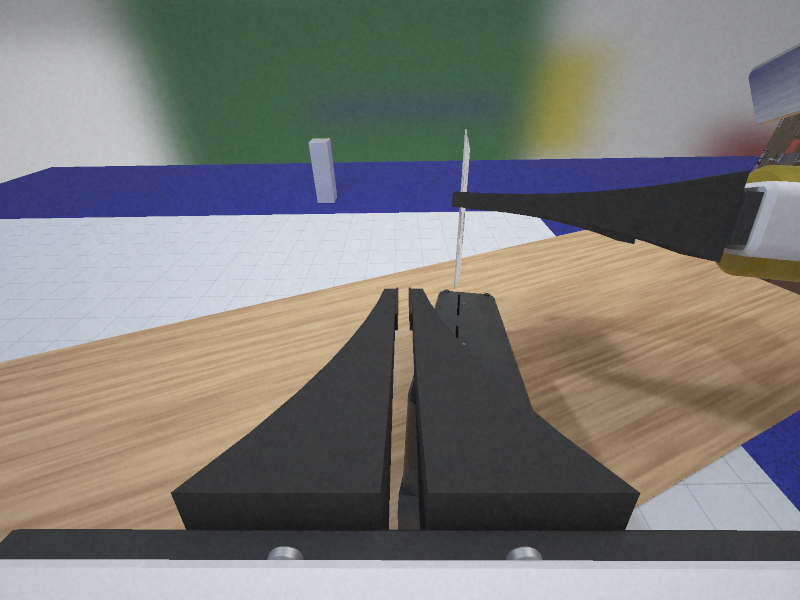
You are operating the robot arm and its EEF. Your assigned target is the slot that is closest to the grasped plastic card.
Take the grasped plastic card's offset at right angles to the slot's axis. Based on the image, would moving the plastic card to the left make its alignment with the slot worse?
Yes
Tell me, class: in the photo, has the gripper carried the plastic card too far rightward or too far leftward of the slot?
It has carried it too far leftward.
